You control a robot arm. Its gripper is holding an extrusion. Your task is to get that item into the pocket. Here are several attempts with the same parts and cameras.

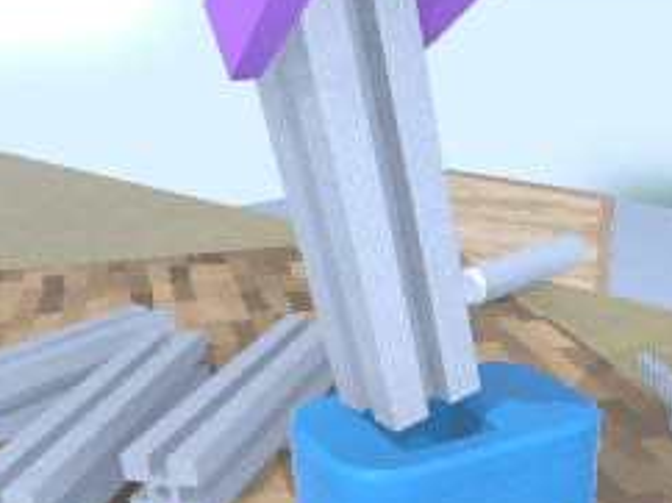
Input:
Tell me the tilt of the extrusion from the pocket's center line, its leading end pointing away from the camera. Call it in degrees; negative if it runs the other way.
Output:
5
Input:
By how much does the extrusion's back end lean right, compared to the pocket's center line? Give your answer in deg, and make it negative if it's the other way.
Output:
-9
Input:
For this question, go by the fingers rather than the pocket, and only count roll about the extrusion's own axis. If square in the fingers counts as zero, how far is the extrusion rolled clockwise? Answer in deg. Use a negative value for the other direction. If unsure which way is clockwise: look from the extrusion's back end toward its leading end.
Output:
0
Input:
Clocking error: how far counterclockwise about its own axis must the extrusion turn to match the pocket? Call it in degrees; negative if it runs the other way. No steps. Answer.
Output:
-8
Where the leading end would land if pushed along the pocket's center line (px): (410, 415)
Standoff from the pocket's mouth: 4.5 mm

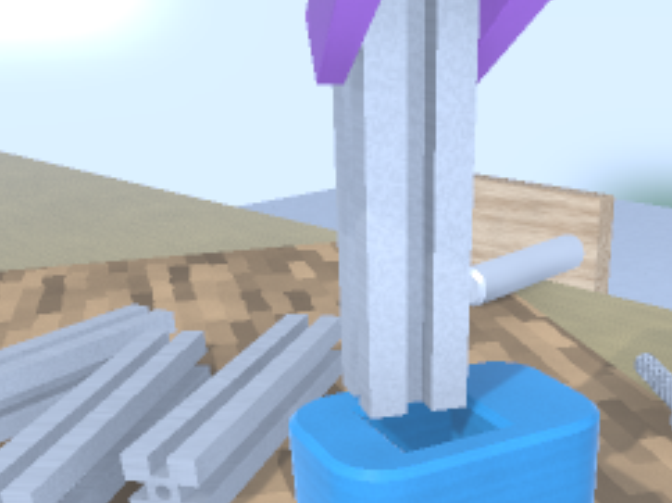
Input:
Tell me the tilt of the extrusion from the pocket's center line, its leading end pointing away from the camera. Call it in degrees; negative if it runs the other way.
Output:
-1
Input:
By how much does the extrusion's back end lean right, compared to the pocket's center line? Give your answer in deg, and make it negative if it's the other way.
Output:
2
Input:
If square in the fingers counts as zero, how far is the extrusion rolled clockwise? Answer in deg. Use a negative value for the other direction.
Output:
0
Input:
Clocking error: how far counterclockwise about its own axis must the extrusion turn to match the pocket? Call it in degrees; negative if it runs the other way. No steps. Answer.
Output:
8
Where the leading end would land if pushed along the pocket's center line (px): (403, 397)
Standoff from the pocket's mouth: 0.6 mm

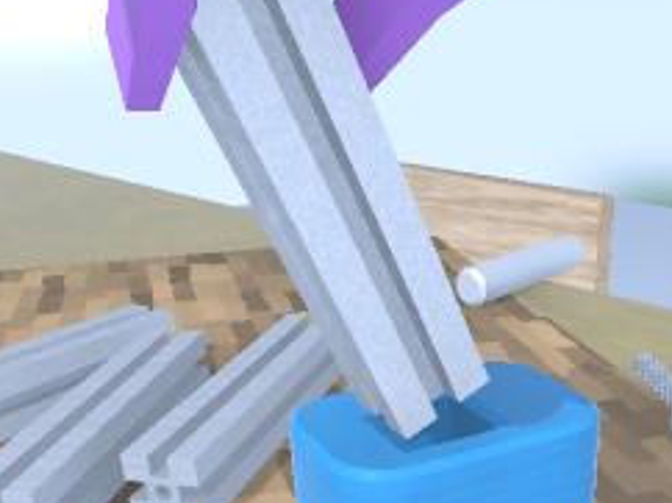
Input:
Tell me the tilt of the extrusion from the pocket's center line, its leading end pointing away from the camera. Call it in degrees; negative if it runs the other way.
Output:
12
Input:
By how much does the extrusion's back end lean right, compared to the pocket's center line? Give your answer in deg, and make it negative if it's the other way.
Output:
-20
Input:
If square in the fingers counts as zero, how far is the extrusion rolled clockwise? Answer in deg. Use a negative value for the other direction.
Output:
0
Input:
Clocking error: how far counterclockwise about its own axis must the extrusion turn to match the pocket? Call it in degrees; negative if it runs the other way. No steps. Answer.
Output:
-1
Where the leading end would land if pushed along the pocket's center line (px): (423, 413)
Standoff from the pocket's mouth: 4.5 mm

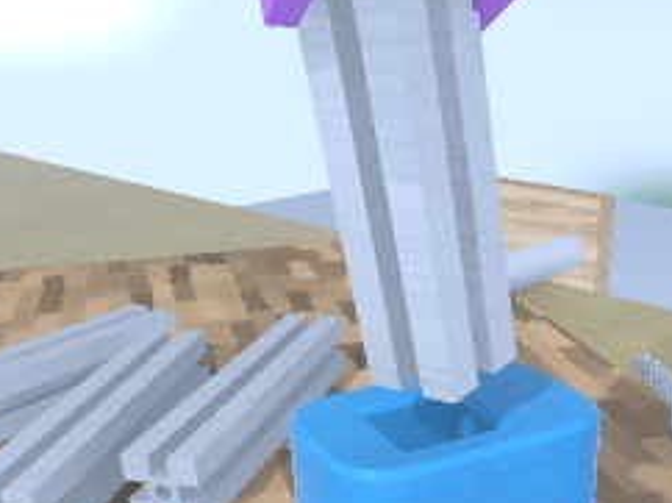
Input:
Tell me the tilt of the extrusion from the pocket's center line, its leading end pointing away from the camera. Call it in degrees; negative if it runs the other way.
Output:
5
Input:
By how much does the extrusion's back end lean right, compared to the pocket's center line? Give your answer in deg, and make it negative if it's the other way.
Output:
-7
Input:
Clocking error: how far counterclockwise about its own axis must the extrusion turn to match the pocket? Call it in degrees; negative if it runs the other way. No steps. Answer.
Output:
-23
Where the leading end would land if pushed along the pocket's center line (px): (445, 417)
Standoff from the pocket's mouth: 9.8 mm
